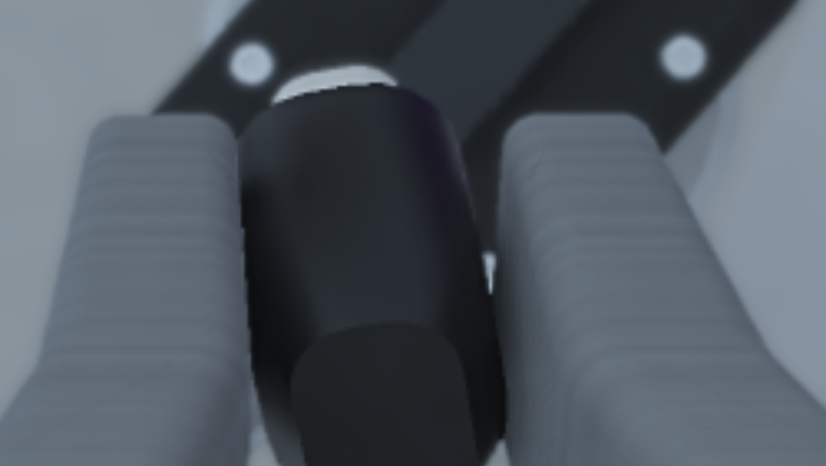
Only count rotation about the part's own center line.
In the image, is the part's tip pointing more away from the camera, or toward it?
away

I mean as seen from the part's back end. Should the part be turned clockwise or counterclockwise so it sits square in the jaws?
clockwise

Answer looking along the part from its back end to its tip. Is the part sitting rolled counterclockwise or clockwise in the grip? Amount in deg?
counterclockwise, 11°
